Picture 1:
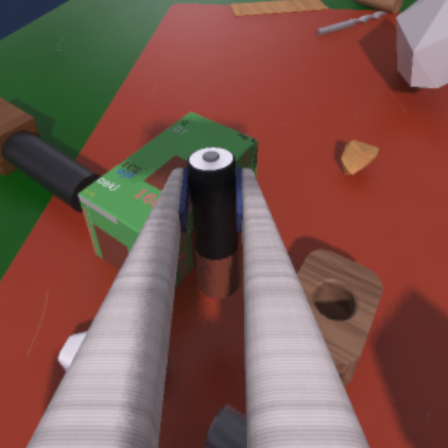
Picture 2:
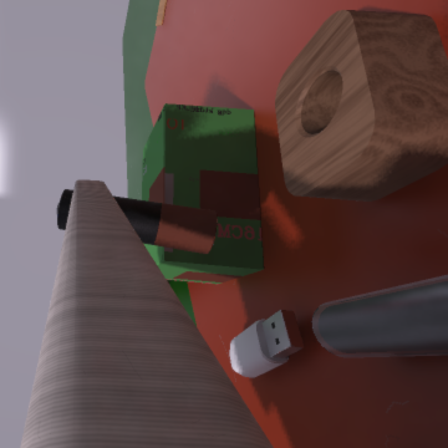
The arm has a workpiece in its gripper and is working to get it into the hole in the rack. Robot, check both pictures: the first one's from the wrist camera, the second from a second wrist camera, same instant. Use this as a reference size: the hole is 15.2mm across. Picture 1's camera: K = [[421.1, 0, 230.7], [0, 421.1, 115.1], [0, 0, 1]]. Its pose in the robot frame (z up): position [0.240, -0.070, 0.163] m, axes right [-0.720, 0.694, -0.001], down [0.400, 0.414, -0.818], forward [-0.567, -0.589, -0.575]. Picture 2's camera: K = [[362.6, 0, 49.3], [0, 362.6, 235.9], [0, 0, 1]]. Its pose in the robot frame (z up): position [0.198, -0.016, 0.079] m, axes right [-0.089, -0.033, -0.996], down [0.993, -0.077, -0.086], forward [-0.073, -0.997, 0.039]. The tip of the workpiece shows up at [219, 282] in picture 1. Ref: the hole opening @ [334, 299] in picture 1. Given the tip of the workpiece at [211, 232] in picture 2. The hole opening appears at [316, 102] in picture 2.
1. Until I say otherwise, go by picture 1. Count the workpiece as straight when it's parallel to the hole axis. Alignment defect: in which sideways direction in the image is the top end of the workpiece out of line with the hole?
Left
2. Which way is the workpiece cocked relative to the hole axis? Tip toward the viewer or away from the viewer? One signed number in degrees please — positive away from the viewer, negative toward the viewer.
-10
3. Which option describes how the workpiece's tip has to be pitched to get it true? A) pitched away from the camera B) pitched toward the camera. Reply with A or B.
A
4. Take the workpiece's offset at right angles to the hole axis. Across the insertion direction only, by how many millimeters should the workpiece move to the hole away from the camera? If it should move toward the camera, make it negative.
+10.0 mm
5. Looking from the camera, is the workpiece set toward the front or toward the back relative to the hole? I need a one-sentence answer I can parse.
It is set toward the front.
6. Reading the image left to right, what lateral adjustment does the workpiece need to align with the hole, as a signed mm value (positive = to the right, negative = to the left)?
+41.1 mm
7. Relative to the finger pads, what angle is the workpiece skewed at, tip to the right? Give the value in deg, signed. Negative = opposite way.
2
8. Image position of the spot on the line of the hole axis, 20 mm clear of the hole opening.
[343, 265]
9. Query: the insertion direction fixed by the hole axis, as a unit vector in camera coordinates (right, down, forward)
[0.00, 0.82, 0.58]
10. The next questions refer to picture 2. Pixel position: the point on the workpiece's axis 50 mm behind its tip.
[61, 209]
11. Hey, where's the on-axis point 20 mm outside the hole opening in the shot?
[236, 97]
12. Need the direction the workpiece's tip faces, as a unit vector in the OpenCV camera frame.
[0.97, 0.17, -0.20]
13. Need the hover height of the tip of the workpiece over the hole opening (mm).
13.3 mm
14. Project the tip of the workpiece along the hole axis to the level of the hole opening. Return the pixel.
[252, 236]
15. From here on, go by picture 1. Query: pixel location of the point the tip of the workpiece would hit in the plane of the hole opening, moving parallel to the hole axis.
[220, 304]
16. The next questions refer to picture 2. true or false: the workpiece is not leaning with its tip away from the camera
true
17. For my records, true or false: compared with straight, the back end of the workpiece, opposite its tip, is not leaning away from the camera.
False
